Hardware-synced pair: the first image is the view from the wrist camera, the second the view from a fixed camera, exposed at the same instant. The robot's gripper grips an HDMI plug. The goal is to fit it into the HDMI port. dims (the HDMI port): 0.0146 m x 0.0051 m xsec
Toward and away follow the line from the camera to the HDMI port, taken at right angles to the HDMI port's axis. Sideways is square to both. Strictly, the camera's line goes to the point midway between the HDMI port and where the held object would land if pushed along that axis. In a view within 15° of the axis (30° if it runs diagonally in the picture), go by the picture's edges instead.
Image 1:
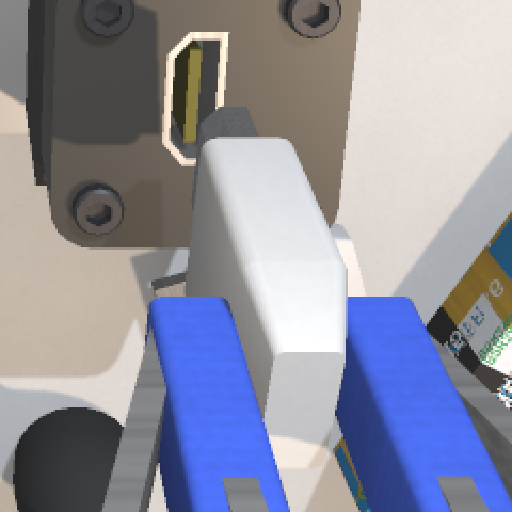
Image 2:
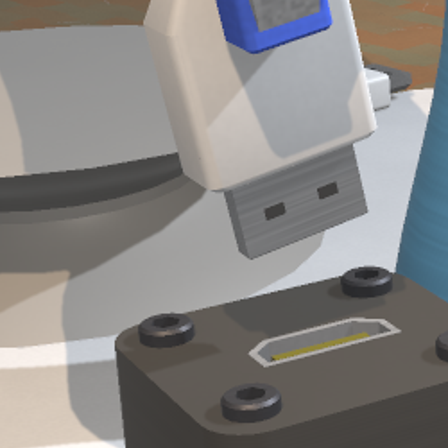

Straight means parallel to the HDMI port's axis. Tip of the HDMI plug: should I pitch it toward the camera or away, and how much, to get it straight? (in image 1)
Away, 9°
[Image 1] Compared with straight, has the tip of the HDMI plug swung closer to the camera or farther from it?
closer
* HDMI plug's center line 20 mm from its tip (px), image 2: (258, 56)
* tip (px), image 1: (216, 162)
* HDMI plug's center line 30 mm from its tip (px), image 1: (292, 390)
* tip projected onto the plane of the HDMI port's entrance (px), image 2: (308, 342)
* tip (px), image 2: (301, 231)
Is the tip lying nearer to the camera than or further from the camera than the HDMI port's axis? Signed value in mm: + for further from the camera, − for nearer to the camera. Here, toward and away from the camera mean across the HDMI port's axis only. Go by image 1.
+1.2
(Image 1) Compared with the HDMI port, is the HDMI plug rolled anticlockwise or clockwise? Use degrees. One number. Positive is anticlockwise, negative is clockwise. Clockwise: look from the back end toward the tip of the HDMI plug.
0
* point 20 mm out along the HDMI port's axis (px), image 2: (309, 164)
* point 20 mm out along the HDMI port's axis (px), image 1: (234, 182)
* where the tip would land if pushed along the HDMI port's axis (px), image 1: (192, 111)
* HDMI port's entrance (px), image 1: (194, 99)
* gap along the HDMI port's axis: 12.8 mm
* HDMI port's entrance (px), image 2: (321, 339)
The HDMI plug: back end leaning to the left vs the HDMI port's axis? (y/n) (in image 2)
yes
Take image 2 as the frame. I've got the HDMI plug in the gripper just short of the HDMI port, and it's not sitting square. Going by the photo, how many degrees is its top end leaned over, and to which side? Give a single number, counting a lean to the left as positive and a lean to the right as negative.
9°
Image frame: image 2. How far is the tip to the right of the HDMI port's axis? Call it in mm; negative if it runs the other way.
-1.3
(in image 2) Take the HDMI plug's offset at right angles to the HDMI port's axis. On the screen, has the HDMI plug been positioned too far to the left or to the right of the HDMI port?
It has been positioned too far to the left.
